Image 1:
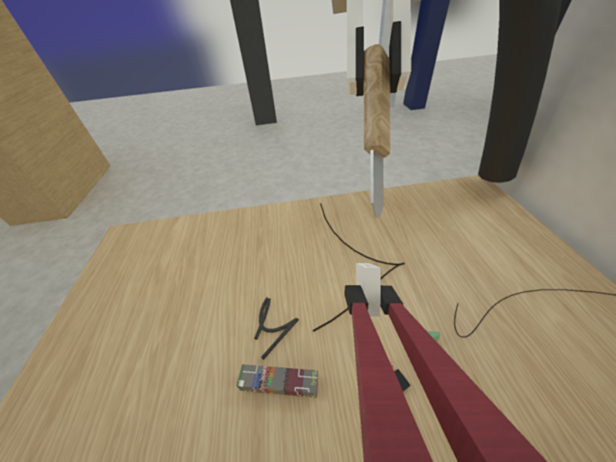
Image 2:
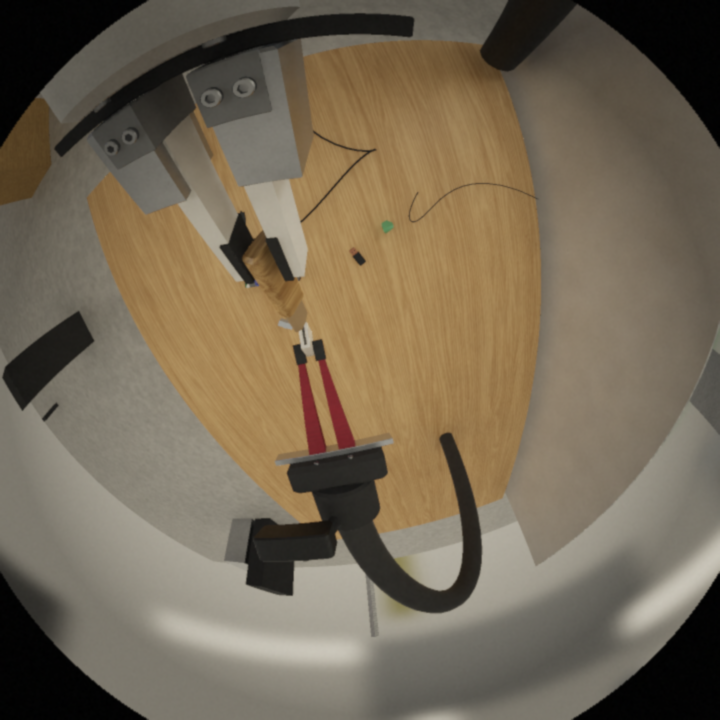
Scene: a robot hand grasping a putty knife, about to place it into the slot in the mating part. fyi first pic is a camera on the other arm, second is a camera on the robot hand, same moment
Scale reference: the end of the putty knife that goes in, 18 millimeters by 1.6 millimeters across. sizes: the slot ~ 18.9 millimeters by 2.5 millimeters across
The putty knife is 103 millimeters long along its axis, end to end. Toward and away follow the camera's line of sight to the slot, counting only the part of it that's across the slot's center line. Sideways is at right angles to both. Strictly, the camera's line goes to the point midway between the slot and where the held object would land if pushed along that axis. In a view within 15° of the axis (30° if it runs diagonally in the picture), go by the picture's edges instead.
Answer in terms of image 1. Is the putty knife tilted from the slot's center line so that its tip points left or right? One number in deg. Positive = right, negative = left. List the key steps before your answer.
Tip at (377, 217)
50 mm back along its center line: (377, 136)
If it were straight, that would be at (377, 136)
The difference has a component of 0.4 px left
At about 1.68 px/mm, that's 0.4 / 1.68 = 0.2 mm
Its back end leans asin(0.2 / 50) = 0° that way
Final answer: 0
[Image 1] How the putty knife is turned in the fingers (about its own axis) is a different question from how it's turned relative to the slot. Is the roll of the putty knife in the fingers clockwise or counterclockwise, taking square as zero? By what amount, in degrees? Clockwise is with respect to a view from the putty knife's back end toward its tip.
clockwise, 24°
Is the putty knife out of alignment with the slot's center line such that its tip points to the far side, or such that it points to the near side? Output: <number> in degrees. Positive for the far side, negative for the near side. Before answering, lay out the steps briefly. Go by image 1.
If it were straight, the putty knife would be seen about 95° from end-on
It's seen about 95° from end-on
Its back end leans 95 - 95 = 0°
Final answer: 0
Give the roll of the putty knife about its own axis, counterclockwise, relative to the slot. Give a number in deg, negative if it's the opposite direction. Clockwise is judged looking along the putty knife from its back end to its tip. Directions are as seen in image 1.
-36
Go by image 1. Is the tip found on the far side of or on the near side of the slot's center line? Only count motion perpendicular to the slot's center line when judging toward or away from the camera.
near side
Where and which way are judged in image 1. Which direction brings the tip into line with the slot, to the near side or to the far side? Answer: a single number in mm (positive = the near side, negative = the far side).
-2.8
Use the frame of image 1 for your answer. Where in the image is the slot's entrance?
(367, 265)
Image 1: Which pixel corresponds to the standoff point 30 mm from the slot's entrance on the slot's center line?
(367, 217)
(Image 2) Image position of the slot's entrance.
(303, 334)
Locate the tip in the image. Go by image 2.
(303, 325)
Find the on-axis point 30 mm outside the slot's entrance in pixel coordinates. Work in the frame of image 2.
(296, 322)
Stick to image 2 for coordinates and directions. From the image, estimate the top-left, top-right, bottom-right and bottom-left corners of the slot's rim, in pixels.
(301, 325), (303, 325), (306, 344), (304, 344)
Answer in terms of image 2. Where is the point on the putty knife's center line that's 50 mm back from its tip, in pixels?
(287, 296)
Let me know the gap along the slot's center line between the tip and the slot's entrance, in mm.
29.3 mm
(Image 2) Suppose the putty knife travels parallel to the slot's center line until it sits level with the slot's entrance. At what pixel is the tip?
(310, 337)
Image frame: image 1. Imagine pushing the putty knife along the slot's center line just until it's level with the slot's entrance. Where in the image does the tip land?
(377, 265)
